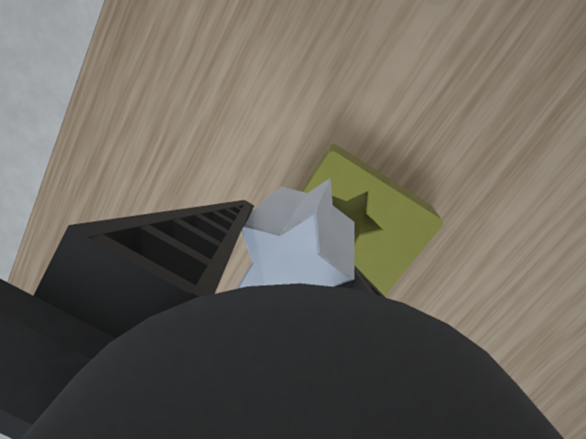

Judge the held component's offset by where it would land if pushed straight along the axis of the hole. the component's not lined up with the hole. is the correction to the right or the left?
to the right

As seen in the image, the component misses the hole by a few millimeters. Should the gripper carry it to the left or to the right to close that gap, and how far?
To the right, 21.7 mm

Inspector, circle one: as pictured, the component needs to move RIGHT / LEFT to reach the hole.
Right

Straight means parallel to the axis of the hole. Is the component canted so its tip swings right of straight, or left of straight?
Right

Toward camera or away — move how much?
25.3 mm away from the camera.

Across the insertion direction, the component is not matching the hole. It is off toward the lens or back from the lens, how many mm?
Toward the lens, 25.3 mm.

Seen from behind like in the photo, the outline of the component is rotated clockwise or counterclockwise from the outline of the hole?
counterclockwise

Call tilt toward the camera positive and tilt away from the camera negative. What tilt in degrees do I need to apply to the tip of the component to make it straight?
+6°

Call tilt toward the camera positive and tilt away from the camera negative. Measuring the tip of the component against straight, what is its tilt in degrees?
-6°
